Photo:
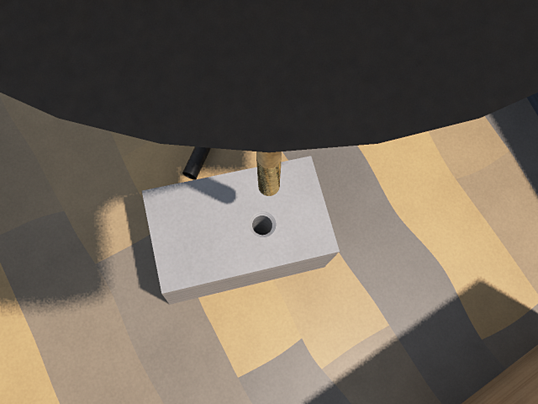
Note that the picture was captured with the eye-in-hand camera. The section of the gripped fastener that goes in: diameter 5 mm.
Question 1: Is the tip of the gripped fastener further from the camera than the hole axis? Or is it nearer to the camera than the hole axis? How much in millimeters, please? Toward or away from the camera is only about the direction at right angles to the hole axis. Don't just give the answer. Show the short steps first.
Tip at (268, 186), hole at (262, 224)
Gap along the axis ≈ 22.6 mm
Pushed straight in, it lands at (261, 214)
Its miss has a component of 9.0 px further from the camera
Scale that way ≈ 3.6 px/mm
Offset = 9.0 / 3.6 = 2.5 mm
Answer: further, 2.5 mm
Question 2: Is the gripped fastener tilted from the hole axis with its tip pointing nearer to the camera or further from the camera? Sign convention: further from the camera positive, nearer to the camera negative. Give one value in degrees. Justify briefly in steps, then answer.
If it were straight, the gripped fastener would be seen about 20° from end-on
It's seen about 19° from end-on
Its tail end leans 20 - 19 = 1° nearer to the camera, so its tip points further from the camera
Answer: 1
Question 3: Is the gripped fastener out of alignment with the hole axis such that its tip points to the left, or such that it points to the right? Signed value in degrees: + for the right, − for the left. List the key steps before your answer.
Tip at (268, 186)
10 mm back along its center line: (268, 170)
If it were straight, that would be at (273, 170)
The difference has a component of 3.9 px to the left
At about 4.78 px/mm, that's 3.9 / 4.78 = 0.8 mm
Its tail end leans asin(0.8 / 10) = 5° that way, so its tip points to the right
Answer: 5
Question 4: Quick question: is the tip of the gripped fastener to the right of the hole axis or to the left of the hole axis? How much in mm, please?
left, 0.9 mm
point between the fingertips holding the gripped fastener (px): (268, 133)
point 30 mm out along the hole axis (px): (273, 186)
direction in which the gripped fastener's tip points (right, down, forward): [0.00, 0.30, 0.95]
